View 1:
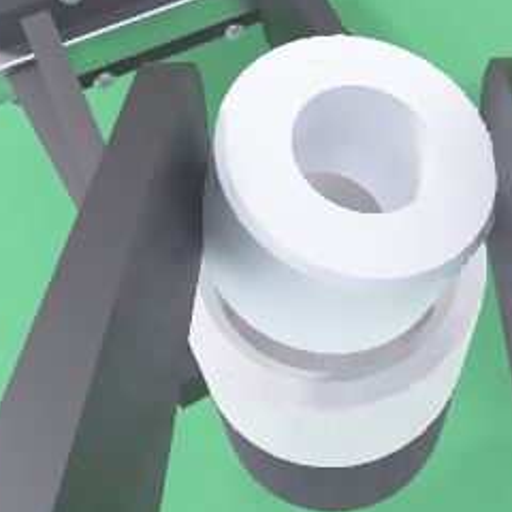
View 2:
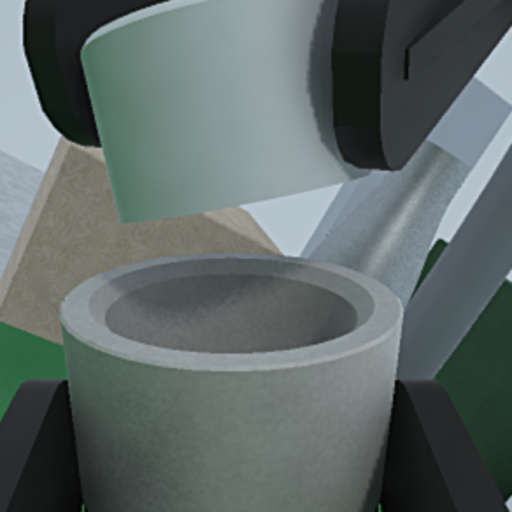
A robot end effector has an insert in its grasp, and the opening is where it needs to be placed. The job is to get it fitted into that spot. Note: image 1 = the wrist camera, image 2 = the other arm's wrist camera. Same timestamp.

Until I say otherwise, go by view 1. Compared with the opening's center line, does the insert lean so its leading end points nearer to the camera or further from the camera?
Further
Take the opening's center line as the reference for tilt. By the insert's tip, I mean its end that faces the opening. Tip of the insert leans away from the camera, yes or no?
Yes
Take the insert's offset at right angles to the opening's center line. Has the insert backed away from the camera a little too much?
No
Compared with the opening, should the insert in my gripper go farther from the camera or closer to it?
It should go farther from the camera.
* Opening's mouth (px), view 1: [328, 249]
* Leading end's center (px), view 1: [326, 227]
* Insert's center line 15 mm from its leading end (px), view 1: [353, 170]
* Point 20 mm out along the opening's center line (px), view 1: [326, 175]
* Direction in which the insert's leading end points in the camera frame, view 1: [-0.22, 0.58, 0.79]
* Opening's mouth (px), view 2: [231, 297]
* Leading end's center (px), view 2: [243, 196]
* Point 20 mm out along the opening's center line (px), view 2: [231, 138]
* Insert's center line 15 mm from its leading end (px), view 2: [222, 70]
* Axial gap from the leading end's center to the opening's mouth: 12.6 mm
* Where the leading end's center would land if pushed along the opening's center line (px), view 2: [242, 290]
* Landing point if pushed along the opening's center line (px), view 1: [328, 270]
